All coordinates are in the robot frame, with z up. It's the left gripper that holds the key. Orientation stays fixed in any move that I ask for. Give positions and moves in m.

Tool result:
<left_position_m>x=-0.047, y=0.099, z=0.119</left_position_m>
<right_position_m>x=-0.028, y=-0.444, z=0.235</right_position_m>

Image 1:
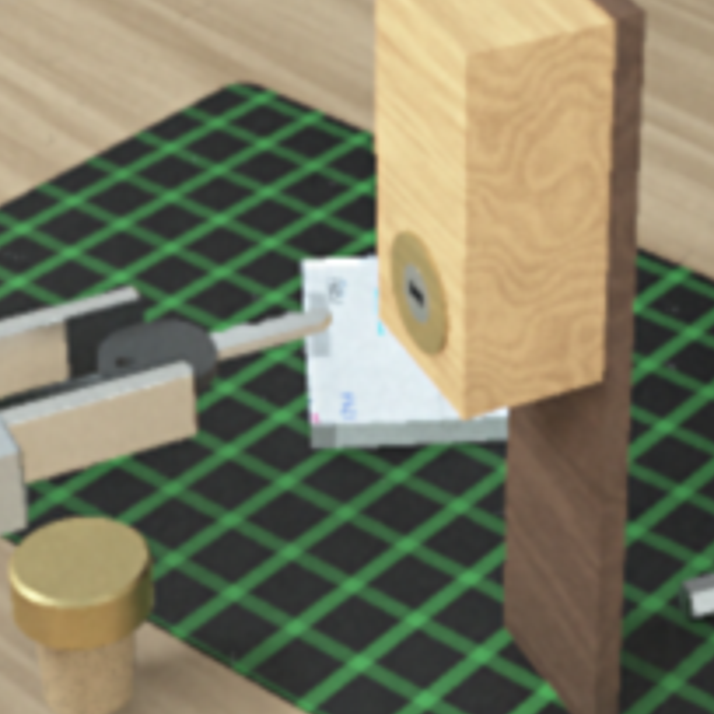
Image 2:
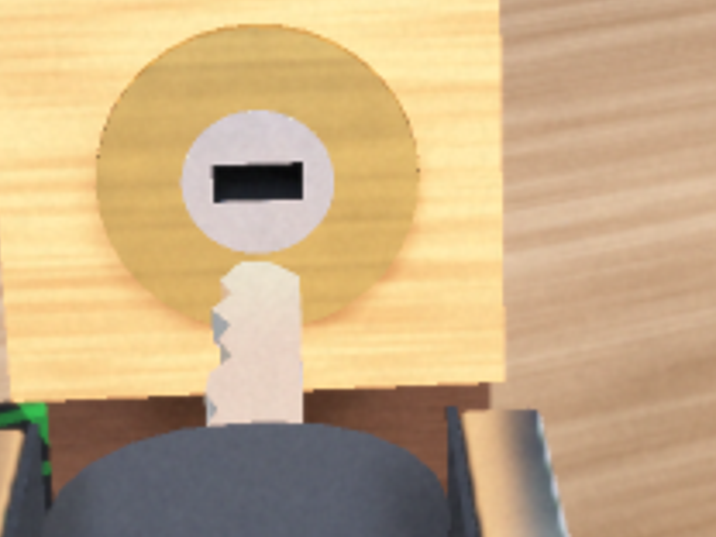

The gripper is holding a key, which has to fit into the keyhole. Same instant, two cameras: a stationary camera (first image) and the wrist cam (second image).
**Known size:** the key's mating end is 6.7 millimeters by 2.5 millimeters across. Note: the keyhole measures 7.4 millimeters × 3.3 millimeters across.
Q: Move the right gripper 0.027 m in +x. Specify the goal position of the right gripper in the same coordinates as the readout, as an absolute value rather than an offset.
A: x=-0.001, y=-0.444, z=0.235
